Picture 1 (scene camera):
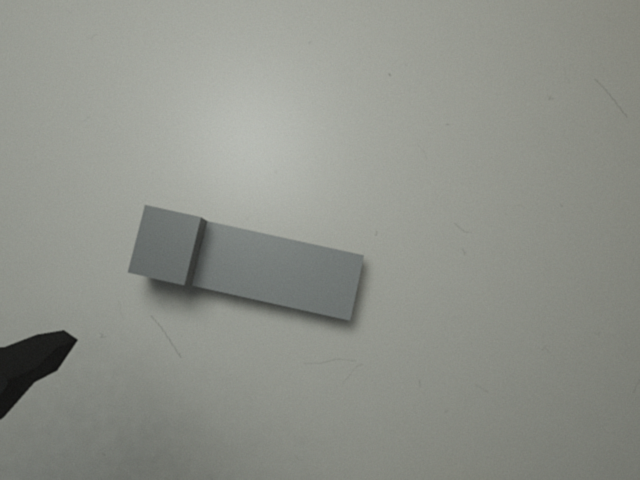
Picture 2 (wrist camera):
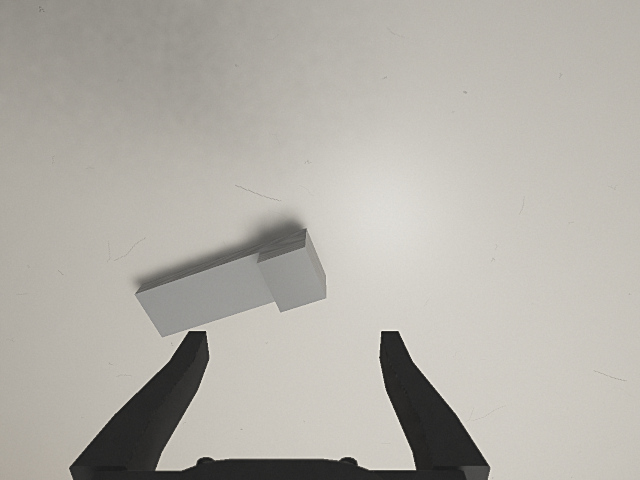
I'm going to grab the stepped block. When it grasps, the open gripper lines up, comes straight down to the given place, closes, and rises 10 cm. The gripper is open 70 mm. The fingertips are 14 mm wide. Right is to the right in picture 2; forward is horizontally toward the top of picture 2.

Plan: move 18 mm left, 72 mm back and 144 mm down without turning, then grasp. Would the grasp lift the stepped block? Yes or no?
No

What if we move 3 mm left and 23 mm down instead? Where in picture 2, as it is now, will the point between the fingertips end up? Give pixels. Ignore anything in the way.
(290, 313)

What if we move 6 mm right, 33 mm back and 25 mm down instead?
(311, 366)

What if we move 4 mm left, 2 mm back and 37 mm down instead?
(291, 299)

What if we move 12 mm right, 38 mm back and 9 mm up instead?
(322, 431)

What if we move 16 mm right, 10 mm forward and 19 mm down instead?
(331, 300)

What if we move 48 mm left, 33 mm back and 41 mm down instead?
(209, 346)

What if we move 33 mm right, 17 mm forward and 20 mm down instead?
(372, 284)

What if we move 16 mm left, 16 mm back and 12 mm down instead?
(261, 356)
